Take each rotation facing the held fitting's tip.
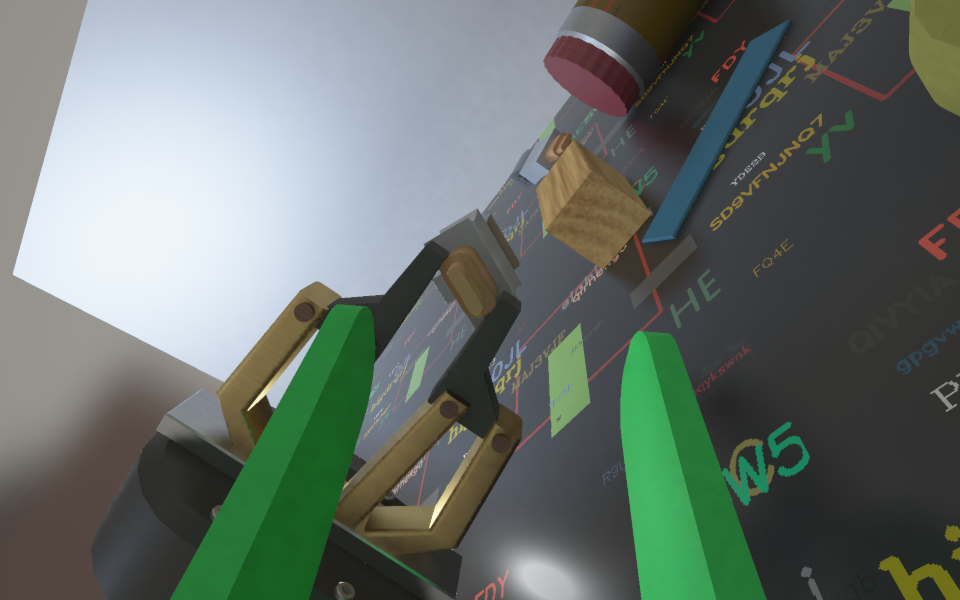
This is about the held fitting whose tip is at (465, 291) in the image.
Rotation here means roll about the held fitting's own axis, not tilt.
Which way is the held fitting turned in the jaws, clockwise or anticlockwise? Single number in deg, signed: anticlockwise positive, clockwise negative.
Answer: -25
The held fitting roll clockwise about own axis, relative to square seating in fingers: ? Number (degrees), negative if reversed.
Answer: 25
